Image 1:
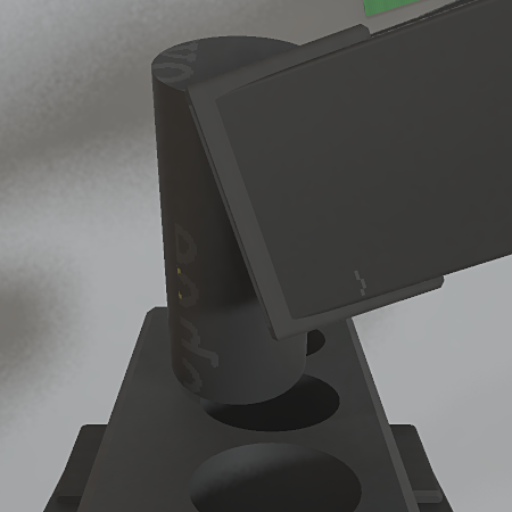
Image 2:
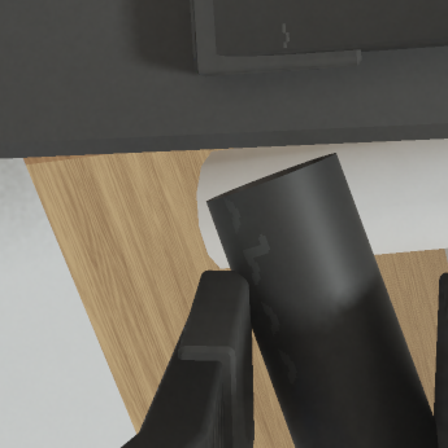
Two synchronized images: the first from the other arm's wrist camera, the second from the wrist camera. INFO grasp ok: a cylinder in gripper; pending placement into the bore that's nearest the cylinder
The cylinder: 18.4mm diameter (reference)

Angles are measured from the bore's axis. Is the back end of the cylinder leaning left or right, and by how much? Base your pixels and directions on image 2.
Right, 18°

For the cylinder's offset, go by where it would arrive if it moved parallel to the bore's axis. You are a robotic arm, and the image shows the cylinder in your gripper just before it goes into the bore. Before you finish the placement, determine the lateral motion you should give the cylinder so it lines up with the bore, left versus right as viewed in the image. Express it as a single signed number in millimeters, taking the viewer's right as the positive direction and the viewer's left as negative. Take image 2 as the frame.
+3 mm

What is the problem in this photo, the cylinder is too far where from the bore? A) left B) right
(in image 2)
A

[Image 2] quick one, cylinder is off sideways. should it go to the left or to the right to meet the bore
to the right

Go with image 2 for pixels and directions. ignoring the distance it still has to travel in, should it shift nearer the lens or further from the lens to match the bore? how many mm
nearer the lens, 4 mm

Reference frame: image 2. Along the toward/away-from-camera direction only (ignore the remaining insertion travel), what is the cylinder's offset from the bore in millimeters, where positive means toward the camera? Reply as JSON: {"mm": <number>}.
{"mm": -4}
